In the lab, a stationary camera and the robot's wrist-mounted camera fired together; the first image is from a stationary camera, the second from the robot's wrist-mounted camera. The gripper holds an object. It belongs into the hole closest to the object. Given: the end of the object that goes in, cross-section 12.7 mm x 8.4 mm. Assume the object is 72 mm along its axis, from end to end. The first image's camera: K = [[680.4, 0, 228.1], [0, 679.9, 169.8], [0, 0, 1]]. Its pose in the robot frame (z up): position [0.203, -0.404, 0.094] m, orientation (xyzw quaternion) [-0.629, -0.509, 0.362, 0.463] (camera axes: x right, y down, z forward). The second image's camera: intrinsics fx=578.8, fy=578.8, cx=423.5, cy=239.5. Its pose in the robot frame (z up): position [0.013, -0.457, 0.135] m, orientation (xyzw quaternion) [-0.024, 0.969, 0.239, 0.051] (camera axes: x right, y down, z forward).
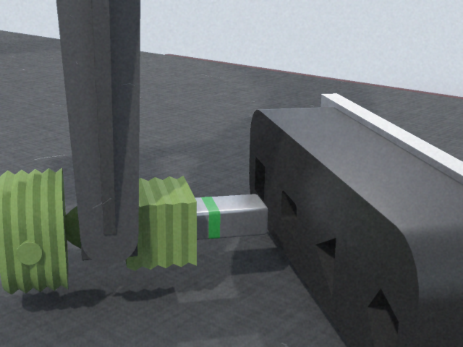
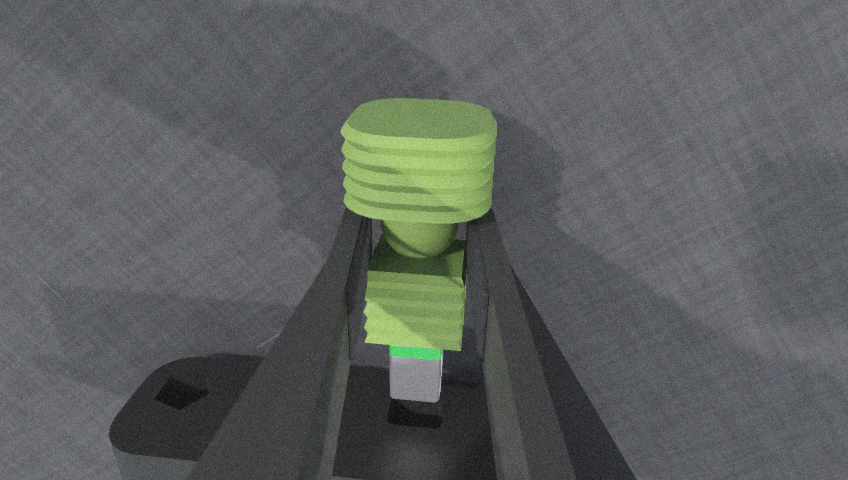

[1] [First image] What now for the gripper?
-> It's lined up and straight, so push it straight in.

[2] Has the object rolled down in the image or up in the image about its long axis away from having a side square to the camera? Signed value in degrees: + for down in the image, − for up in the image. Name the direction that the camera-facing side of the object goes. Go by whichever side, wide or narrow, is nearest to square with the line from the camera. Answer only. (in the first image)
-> 22.4

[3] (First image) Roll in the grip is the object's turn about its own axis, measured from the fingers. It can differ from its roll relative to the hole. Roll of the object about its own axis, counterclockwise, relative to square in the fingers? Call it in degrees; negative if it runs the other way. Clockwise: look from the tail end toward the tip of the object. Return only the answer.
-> -6.3
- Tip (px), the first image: (261, 213)
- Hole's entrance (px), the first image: (288, 213)
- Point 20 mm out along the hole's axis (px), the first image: (222, 217)
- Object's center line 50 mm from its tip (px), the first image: (86, 226)
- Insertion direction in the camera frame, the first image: [0.98, -0.05, 0.21]
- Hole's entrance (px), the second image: (415, 412)
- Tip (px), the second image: (416, 389)
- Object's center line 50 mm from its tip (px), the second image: (419, 215)
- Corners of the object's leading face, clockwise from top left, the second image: (395, 377), (440, 381), (437, 402), (390, 398)
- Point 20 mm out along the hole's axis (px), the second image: (416, 352)
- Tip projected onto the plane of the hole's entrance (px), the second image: (415, 413)
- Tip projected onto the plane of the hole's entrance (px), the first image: (288, 212)
